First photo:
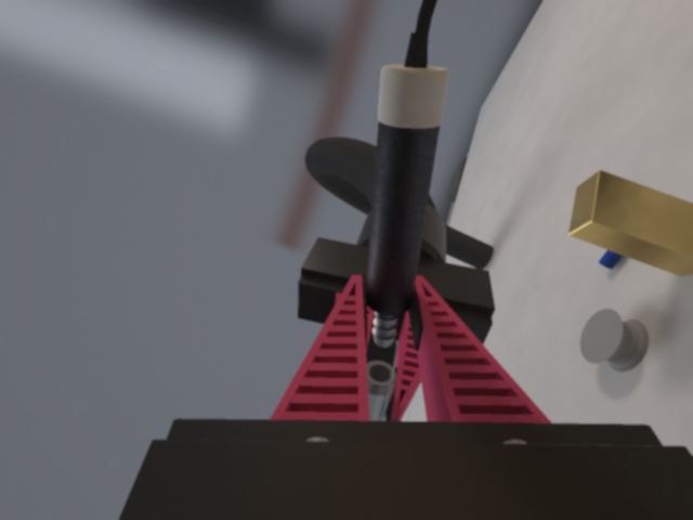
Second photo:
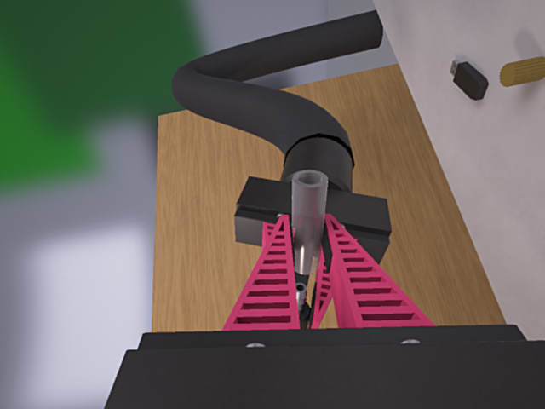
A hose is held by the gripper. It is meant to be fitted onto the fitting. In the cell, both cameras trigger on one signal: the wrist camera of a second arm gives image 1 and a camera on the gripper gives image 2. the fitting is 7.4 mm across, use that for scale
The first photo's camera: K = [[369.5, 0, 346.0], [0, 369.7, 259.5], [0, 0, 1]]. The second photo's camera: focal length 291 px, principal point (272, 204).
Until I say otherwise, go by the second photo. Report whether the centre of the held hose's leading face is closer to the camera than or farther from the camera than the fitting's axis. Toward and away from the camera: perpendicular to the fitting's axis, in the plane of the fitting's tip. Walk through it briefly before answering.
Leading end at (305, 264), fitting at (300, 287)
Gap along the axis ≈ 17.8 mm
Pushed straight on, it lands at (300, 292)
Its miss has a component of 4.7 px closer to the camera
Scale that way ≈ 1.81 px/mm
Offset = 4.7 / 1.81 = 2.6 mm
Answer: Closer
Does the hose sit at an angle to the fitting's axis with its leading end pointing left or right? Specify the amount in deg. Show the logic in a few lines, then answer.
Leading end at (305, 264)
30 mm back along its center line: (308, 203)
If it were straight, that would be at (315, 203)
The difference has a component of 6.8 px left
At about 2.92 px/mm, that's 6.8 / 2.92 = 2.3 mm
Its back end leans asin(2.3 / 30) = 4° that way, so its leading end points right
Answer: 4° right
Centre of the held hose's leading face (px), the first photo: (380, 373)
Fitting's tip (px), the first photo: (383, 340)
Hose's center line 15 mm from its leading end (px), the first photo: (373, 400)
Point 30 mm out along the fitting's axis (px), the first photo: (376, 402)
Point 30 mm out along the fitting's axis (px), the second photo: (308, 237)
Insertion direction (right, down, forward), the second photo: [-0.05, 0.82, 0.57]
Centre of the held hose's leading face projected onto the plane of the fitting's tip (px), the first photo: (384, 334)
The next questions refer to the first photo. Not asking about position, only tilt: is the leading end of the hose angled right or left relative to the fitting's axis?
Right
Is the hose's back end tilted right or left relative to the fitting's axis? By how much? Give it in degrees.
4° left
